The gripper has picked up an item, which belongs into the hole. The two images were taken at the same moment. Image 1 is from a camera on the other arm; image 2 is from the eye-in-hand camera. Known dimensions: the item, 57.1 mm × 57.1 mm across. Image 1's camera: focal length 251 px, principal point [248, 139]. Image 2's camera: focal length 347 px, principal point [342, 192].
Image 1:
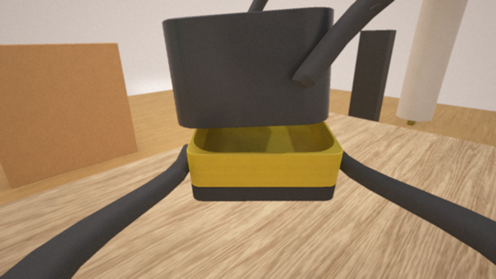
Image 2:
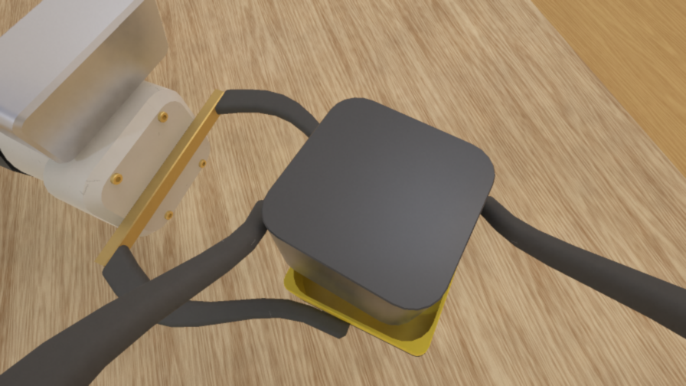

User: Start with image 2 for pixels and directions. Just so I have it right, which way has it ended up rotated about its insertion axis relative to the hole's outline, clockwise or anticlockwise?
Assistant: Clockwise
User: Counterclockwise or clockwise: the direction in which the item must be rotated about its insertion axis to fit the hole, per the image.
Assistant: counterclockwise
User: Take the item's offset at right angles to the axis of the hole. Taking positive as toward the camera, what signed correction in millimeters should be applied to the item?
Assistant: +5.0 mm
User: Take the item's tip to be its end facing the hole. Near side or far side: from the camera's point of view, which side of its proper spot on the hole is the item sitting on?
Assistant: Far side
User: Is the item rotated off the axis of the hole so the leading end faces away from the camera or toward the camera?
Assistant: Away
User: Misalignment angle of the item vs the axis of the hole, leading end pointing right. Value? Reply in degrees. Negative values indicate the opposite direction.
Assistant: -9
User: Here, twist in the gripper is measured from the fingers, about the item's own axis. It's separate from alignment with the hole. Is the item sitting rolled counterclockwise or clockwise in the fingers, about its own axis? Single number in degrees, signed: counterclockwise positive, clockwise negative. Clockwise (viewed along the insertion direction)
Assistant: -31
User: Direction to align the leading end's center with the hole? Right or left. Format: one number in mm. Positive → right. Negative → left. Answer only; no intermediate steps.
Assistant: 0.5
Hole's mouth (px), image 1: [261, 119]
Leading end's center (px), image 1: [254, 108]
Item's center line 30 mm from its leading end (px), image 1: [250, 36]
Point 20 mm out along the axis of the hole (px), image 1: [262, 78]
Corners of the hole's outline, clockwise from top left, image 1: [208, 98], [309, 98], [342, 152], [188, 152]
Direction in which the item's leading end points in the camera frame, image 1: [0.06, 0.94, 0.34]
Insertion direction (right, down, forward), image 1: [0.00, 0.87, 0.49]
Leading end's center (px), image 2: [372, 229]
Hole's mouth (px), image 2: [378, 247]
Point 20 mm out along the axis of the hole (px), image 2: [373, 229]
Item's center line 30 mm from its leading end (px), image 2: [379, 195]
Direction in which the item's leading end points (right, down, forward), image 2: [0.00, 0.45, 0.89]
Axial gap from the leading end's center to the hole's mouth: 7.4 mm
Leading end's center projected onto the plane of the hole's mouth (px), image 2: [374, 236]
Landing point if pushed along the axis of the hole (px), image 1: [254, 123]
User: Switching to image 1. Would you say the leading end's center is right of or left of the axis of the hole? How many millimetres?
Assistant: Left, 3.5 mm
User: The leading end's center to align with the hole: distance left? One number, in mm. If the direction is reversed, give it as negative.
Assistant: -3.5
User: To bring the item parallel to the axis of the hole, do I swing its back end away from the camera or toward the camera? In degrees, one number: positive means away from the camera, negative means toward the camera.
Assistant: -9
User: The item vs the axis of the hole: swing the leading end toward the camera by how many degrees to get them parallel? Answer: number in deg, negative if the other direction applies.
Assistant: -9
